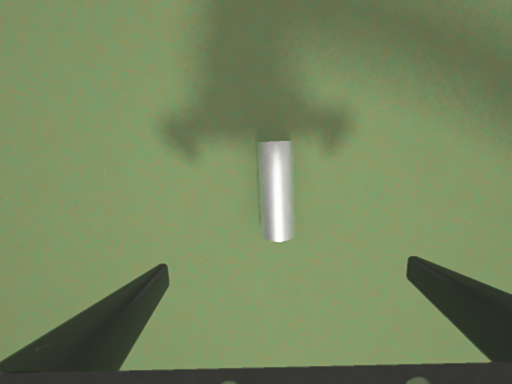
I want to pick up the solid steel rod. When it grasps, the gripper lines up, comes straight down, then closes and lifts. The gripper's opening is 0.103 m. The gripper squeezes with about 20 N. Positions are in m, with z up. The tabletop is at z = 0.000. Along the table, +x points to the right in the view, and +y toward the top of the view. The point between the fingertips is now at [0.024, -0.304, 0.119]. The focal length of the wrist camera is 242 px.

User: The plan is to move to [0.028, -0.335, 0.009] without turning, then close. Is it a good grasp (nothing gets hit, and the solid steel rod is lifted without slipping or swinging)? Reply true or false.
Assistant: false
